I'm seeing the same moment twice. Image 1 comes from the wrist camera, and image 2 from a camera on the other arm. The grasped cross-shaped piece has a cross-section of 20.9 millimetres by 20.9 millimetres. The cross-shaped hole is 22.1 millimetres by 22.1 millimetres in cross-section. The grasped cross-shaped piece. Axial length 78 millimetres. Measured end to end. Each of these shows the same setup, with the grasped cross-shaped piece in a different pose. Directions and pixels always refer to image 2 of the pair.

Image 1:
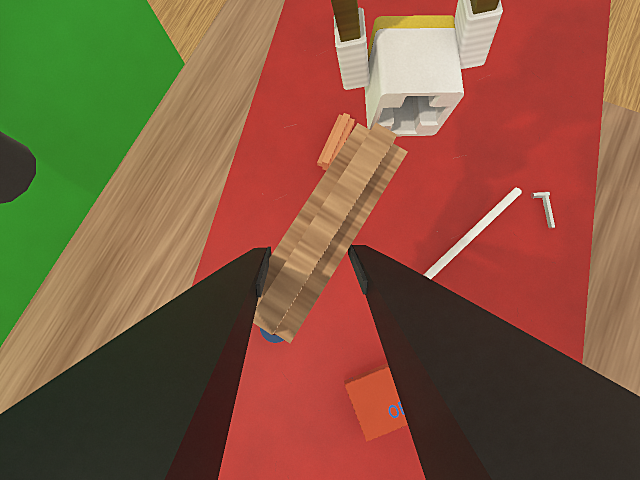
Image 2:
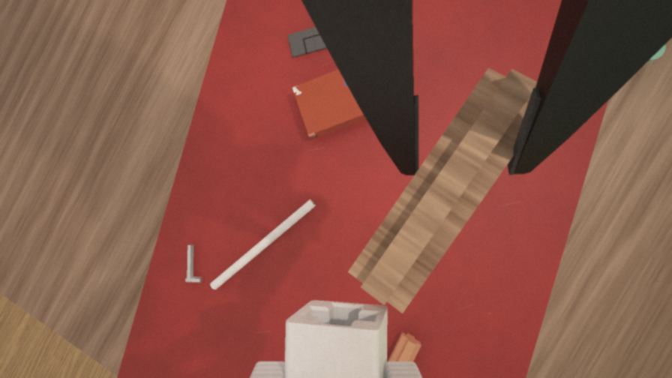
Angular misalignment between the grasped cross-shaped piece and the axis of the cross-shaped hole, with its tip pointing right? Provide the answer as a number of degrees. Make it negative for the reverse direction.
-34
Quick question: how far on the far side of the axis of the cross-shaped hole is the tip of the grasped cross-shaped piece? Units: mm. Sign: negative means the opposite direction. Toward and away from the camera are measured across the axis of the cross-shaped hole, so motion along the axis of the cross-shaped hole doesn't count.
4.0
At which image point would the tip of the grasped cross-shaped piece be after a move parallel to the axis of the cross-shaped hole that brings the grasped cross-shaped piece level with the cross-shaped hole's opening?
(375, 311)

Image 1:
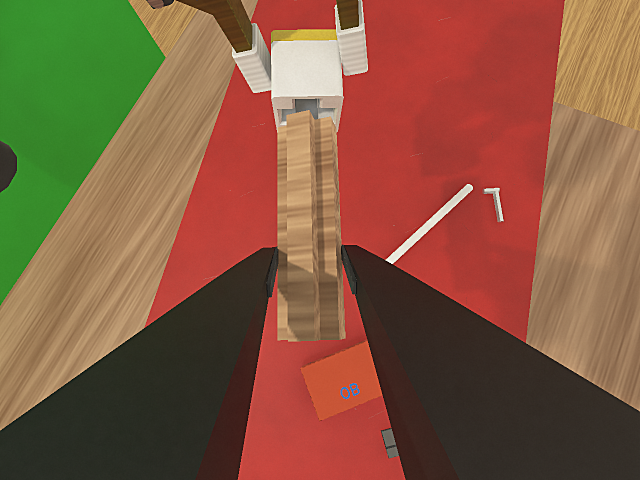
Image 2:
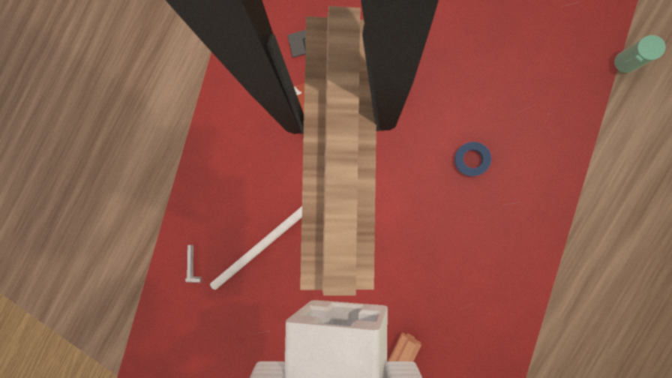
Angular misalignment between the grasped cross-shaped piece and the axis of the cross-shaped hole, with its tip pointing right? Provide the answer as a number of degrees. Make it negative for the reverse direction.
0
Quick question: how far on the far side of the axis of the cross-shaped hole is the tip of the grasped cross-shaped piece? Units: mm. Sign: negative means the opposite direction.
-8.5
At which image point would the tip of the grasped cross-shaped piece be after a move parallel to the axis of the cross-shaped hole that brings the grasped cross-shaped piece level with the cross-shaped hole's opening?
(335, 321)

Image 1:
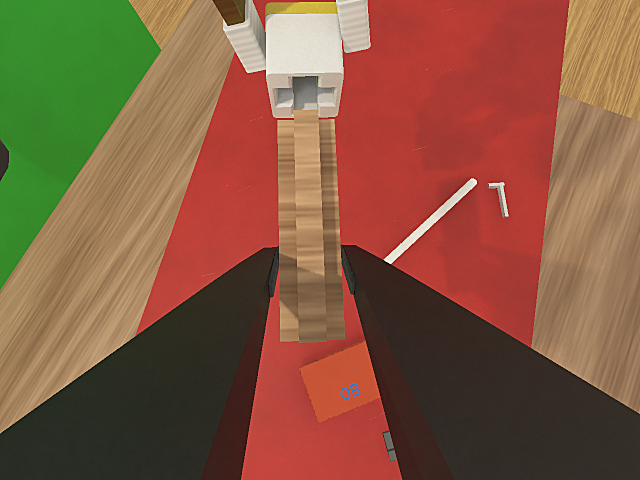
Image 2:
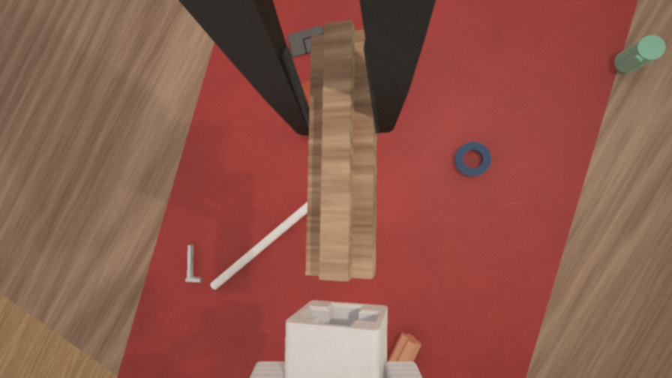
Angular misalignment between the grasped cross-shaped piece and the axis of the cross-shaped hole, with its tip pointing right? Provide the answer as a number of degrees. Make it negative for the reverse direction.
0
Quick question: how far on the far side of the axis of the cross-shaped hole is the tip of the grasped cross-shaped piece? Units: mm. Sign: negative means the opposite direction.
0.0
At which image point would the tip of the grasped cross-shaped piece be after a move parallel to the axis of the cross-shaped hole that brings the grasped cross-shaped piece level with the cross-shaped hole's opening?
(340, 313)

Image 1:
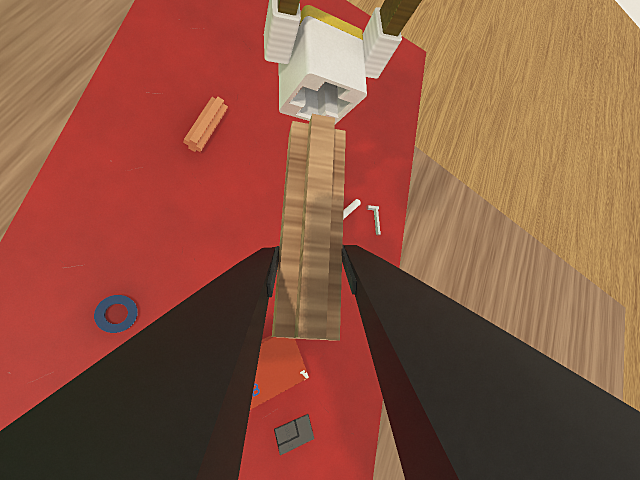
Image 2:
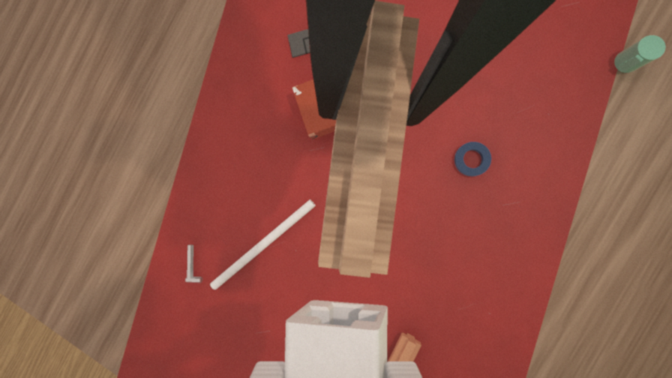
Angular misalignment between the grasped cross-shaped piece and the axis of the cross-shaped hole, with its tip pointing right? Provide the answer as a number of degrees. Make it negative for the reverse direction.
-6
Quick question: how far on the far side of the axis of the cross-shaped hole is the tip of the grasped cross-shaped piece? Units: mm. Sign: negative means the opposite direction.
-2.1
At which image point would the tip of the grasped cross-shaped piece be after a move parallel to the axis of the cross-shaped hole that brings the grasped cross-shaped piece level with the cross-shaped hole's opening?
(351, 315)
